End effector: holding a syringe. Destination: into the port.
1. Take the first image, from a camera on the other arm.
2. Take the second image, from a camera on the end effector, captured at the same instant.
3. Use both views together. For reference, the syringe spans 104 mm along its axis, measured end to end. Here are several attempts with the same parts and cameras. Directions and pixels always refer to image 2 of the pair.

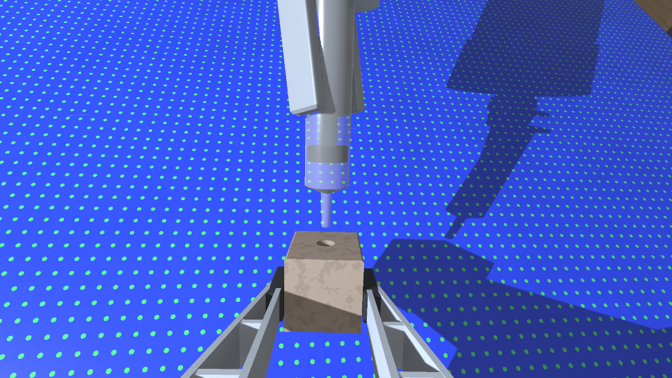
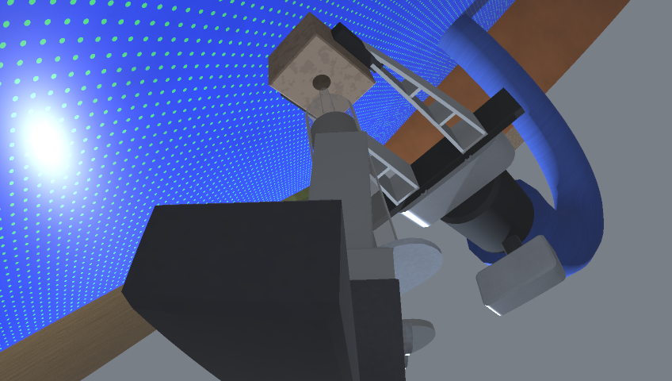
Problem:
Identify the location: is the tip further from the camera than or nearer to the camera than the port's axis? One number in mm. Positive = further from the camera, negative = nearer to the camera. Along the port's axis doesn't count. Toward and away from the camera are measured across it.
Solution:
0.0
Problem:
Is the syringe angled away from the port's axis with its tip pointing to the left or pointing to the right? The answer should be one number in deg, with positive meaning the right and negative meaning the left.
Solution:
0.0
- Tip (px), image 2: [323, 91]
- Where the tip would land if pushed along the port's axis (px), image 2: [321, 82]
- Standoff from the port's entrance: 7.6 mm

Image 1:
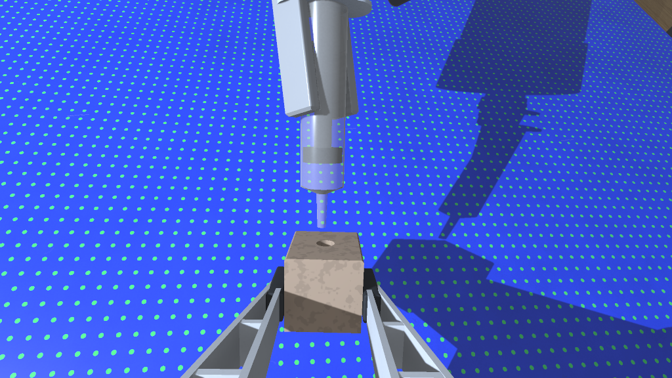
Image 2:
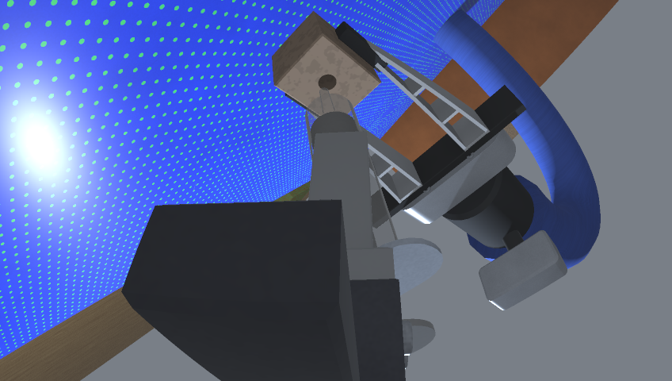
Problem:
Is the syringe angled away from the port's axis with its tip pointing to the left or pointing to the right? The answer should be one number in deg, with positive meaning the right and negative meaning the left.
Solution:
1.1
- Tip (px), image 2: [323, 91]
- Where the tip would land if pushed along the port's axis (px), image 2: [321, 83]
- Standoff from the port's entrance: 6.7 mm
